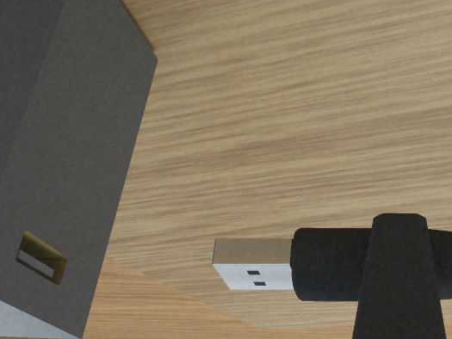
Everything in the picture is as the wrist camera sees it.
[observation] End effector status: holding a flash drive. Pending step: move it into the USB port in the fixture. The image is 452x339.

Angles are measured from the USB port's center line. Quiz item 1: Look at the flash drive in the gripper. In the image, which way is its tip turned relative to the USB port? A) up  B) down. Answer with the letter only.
B
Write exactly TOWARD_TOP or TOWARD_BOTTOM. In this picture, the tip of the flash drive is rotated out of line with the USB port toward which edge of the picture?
TOWARD_BOTTOM
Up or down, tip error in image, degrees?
Down 2°
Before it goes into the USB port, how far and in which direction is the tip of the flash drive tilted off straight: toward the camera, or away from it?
6° toward the camera
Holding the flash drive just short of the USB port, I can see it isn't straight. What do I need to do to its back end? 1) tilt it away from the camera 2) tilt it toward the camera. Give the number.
2
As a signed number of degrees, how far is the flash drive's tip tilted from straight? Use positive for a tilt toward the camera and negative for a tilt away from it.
+6°
